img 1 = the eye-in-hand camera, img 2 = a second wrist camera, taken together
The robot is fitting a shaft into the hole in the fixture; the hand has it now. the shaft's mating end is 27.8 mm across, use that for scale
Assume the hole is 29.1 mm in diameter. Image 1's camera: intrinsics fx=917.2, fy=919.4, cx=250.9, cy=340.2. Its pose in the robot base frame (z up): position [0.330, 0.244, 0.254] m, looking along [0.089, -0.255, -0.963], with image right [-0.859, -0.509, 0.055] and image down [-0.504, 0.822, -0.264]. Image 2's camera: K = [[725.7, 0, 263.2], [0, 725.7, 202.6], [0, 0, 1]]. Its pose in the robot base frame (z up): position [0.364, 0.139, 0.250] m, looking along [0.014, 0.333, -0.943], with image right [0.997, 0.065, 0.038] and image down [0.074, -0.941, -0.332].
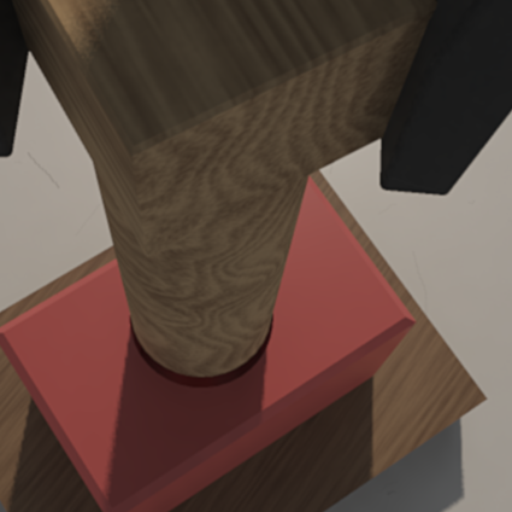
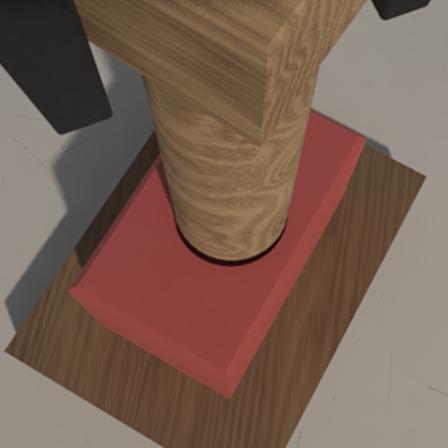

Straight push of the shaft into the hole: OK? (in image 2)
Yes. It's lined up and straight, so push it straight in.

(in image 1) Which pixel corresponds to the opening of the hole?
(201, 317)

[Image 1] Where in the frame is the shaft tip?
(201, 307)

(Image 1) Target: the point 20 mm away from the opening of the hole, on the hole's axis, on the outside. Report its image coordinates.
(202, 285)

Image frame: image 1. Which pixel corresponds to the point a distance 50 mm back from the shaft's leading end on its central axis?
(202, 204)

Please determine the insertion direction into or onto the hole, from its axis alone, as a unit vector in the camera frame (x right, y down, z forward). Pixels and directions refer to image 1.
[-0.05, 0.26, 0.96]

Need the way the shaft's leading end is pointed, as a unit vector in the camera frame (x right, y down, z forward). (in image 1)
[-0.05, 0.26, 0.96]

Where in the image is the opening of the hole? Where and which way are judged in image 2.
(230, 210)

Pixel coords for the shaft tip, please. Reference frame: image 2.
(231, 205)

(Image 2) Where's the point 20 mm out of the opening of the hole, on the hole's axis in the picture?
(230, 182)

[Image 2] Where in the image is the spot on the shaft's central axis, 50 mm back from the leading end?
(230, 115)

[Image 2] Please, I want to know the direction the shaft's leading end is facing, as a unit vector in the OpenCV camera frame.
[-0.04, 0.33, 0.94]

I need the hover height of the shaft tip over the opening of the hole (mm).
5.2 mm

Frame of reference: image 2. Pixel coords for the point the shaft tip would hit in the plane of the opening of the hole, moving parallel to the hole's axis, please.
(231, 212)

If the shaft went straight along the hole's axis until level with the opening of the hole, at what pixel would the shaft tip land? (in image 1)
(201, 315)
